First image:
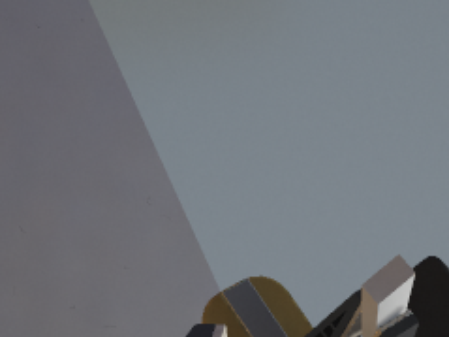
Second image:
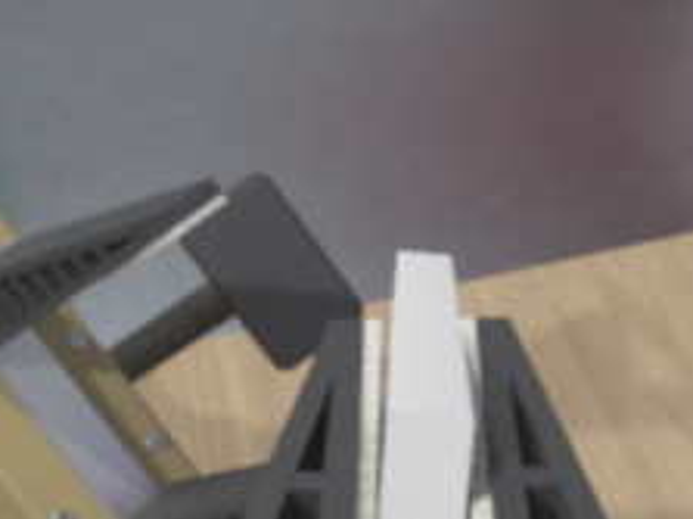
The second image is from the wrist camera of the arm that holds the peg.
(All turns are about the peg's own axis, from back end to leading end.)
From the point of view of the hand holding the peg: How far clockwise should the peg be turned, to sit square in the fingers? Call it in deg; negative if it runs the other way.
-6.1
